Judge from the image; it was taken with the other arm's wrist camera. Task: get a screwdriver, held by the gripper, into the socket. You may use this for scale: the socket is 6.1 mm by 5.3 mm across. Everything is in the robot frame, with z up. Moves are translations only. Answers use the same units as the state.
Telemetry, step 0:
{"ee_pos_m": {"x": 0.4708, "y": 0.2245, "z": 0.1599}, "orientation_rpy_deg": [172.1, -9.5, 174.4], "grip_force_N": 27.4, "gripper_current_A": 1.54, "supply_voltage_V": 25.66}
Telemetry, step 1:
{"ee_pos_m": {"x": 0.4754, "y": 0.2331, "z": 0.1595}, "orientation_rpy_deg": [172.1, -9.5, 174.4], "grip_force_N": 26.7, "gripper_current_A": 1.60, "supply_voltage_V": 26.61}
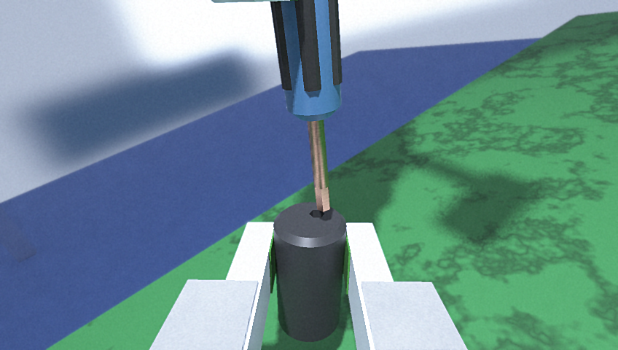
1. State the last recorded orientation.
[172.1, -9.5, 174.4]
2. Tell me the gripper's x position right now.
0.4754
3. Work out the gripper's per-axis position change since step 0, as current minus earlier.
{"x": 0.0046, "y": 0.0086, "z": -0.0004}
